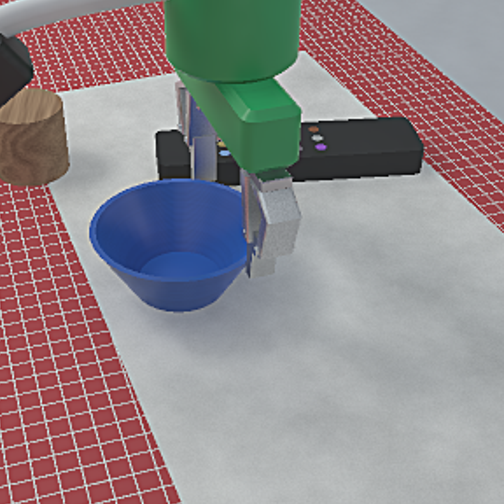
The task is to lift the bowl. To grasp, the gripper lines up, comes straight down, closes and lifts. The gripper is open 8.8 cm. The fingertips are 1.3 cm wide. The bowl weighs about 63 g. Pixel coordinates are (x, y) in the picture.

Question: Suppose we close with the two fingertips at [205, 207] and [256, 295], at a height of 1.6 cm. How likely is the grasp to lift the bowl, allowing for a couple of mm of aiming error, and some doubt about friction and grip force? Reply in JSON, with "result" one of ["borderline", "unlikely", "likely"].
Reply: {"result": "borderline"}
